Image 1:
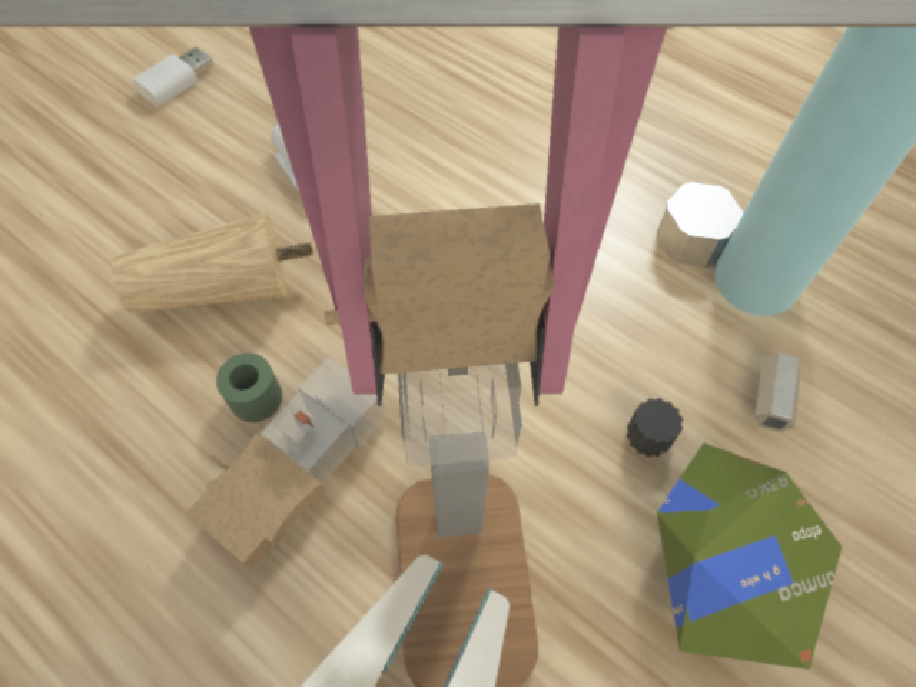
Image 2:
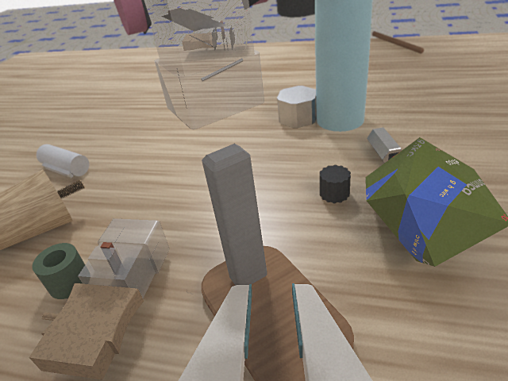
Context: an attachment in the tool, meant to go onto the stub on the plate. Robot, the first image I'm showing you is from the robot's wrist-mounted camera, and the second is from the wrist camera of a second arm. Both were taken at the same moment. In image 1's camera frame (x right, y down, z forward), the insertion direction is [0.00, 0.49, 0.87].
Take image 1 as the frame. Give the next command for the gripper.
It's lined up and straight, so push it straight on.
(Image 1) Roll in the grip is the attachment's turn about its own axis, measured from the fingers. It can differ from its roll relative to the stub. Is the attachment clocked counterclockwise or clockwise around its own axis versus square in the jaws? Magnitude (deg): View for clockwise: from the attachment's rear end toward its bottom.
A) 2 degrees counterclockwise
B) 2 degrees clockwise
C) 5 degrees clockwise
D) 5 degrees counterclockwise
D
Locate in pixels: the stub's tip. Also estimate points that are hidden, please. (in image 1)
(458, 449)
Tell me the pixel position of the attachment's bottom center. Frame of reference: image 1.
(458, 420)
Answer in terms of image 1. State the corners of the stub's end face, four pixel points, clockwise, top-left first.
(435, 438), (479, 434), (482, 460), (437, 464)
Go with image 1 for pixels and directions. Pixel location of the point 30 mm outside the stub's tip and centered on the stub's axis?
(458, 396)
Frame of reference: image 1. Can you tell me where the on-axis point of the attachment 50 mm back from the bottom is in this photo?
(458, 295)
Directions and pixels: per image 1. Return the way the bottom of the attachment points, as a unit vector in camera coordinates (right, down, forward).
[0.00, 0.50, 0.87]
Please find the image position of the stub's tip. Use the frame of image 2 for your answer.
(224, 152)
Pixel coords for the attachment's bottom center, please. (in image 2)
(215, 105)
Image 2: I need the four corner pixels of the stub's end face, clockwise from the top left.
(205, 154), (234, 142), (244, 150), (214, 163)
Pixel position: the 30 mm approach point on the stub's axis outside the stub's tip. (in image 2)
(207, 62)
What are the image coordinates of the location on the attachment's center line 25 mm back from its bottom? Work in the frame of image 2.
(198, 17)
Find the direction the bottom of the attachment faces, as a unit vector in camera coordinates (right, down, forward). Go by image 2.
[0.11, 0.78, 0.61]
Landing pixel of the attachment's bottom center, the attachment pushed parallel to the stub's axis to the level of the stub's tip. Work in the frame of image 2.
(224, 152)
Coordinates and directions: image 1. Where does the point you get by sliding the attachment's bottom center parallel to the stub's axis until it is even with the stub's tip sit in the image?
(458, 448)
